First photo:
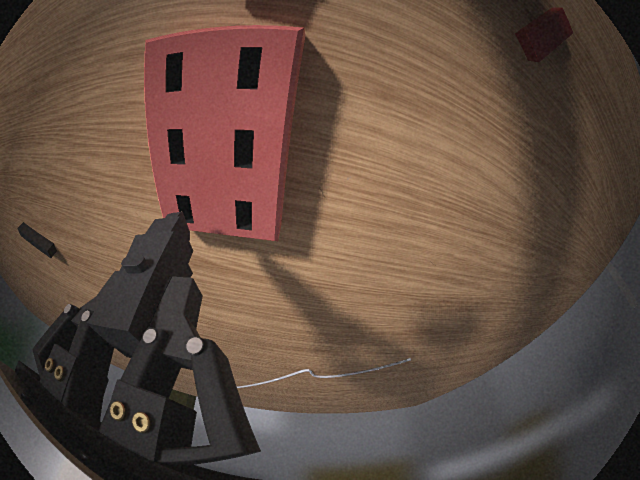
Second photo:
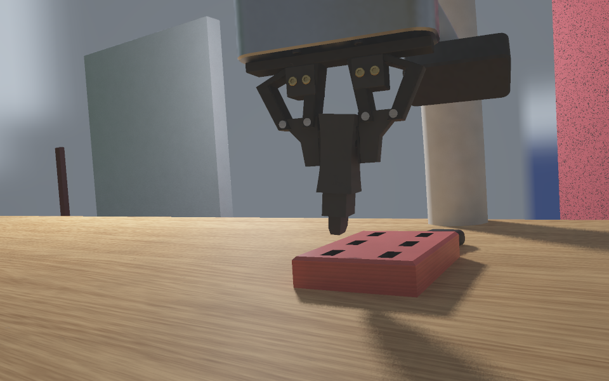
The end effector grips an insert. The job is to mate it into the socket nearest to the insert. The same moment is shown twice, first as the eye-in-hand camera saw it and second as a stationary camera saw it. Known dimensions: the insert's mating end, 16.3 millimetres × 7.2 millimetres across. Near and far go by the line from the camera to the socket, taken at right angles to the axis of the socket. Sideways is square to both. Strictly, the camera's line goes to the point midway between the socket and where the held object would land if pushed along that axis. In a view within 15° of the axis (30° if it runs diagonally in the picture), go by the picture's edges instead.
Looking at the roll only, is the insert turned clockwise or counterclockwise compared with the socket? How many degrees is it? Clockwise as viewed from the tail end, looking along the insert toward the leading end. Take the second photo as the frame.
9° counterclockwise
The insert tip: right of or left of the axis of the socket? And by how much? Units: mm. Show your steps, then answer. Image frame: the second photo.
Leading end at (338, 233), socket at (333, 252)
Gap along the axis ≈ 11.4 mm
Pushed straight in, it lands at (339, 252)
Its miss has a component of 6.1 px right
Scale that way ≈ 1.73 px/mm
Offset = 6.1 / 1.73 = 3.5 mm
So: 3.5 mm right
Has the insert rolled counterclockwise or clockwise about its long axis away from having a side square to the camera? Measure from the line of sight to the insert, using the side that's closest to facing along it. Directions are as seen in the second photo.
Clockwise
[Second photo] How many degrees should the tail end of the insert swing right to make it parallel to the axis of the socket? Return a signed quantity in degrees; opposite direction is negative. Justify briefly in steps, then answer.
Leading end at (338, 233)
50 mm back along its center line: (341, 146)
If it were straight, that would be at (332, 146)
The difference has a component of 8.2 px right
At about 1.76 px/mm, that's 8.2 / 1.76 = 4.7 mm
Its tail end leans asin(4.7 / 50) = 5° that way, so its leading end points left
So: -5
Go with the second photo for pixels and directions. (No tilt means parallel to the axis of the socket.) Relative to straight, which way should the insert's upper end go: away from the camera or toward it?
Its upper end should go away from the camera.
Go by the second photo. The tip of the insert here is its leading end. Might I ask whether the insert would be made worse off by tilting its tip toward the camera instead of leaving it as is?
No
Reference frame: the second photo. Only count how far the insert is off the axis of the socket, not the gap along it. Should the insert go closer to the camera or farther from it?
Farther
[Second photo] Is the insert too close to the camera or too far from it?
Too close
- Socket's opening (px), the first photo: (184, 209)
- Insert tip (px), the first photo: (181, 222)
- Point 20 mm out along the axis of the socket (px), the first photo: (168, 232)
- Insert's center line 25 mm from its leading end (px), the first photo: (163, 256)
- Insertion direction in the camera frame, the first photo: [0.00, -0.63, 0.77]
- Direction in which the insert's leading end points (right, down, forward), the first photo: [-0.10, -0.63, 0.77]
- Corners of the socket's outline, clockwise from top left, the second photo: (319, 255), (333, 249), (346, 250), (333, 255)
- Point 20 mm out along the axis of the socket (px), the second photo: (331, 218)
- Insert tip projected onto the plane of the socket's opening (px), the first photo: (190, 209)
